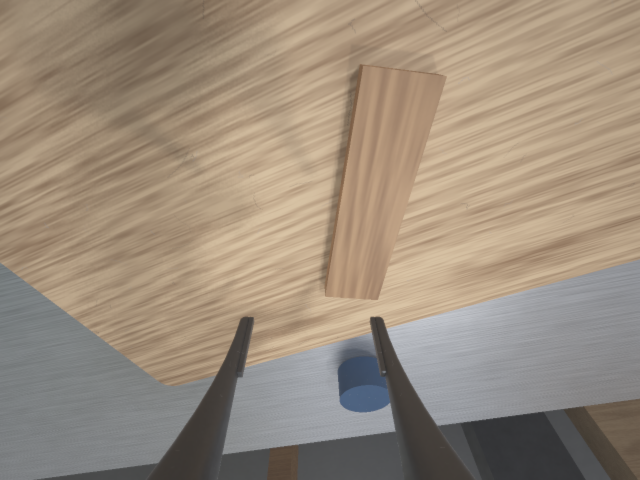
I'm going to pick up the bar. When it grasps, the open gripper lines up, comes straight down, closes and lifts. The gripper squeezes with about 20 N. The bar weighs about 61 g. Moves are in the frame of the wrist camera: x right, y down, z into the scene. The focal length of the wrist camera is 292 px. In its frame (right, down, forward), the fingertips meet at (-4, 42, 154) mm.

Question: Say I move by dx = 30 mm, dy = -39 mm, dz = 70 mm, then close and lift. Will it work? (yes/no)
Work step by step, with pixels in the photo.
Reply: Open fingertips: (313, 243) and (392, 243)
Their height above the table: 4 mm
Way in: clear.
The fingers overlap it by 10 mm from their tips.
Width at the pads: 45 mm
Once gripped, the pads press on it about 10° from head-on.
Weight: about 61 g
Center of mass: (370, 206), 33 mm horizontally from the middle of where it's gripped
The pads can hold that.
Answer: yes
